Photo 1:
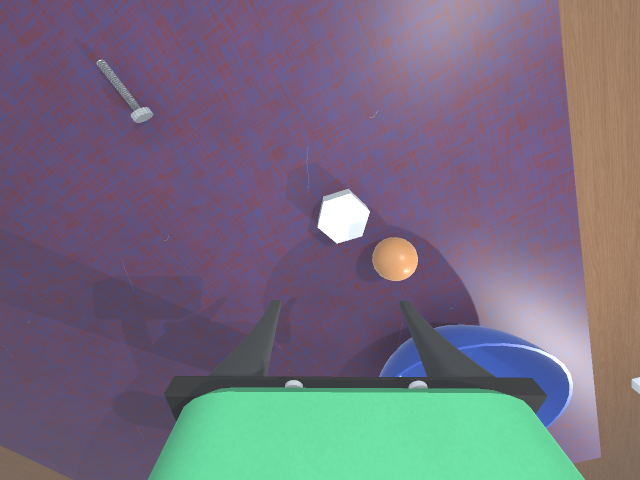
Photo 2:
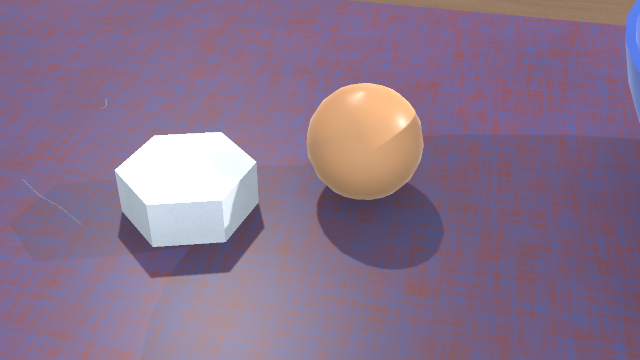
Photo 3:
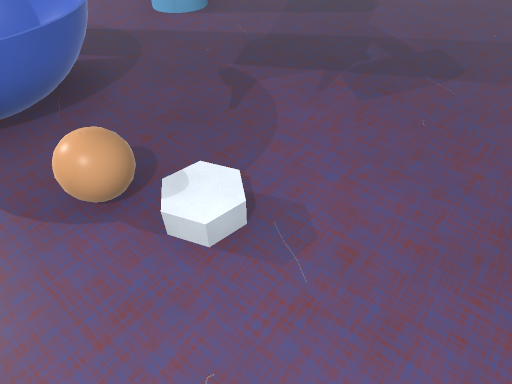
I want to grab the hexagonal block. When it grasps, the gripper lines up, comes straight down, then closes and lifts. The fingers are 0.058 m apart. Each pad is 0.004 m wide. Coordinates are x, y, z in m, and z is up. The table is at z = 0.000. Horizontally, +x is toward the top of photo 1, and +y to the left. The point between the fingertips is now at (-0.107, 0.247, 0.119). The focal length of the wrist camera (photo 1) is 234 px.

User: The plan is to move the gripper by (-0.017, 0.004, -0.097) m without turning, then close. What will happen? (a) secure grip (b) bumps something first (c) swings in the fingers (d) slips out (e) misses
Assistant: e

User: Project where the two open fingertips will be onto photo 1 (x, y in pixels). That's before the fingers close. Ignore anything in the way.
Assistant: (294, 245) and (358, 246)

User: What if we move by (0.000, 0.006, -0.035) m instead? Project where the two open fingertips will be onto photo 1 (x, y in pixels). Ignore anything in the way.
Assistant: (279, 265) and (372, 265)

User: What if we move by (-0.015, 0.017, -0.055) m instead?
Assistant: (270, 268) and (350, 268)
